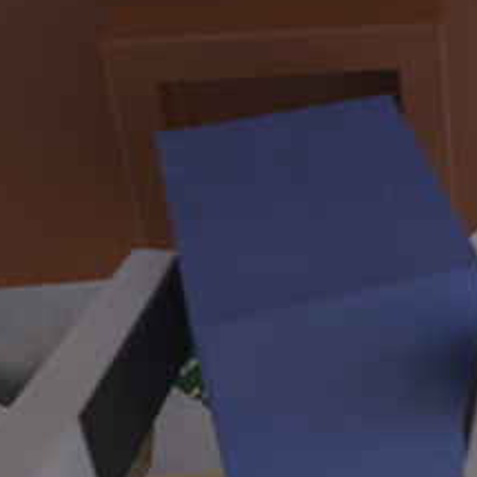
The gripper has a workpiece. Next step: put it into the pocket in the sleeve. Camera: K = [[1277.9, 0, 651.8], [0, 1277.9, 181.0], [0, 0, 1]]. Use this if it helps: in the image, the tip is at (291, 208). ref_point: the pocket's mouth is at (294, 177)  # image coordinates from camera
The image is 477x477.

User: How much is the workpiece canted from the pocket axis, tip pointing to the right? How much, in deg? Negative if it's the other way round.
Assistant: -13
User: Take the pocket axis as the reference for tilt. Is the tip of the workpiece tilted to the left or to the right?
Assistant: The tip is tilted to the left.
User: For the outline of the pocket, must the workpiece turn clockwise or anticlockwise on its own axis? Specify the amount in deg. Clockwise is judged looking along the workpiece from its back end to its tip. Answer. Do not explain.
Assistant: Clockwise, 1°
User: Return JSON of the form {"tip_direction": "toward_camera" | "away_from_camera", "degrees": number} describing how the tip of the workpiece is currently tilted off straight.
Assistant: {"tip_direction": "away_from_camera", "degrees": 3}
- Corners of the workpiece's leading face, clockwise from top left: (162, 136), (383, 98), (403, 272), (201, 316)
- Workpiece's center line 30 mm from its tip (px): (348, 374)
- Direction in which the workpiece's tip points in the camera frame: [-0.39, -0.46, 0.80]
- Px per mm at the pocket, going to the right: 9.4
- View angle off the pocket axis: 30°
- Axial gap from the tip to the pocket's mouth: 6.7 mm
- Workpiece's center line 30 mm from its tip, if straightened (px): (267, 389)
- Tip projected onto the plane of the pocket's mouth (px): (295, 177)
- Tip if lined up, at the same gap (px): (290, 209)
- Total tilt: 13°
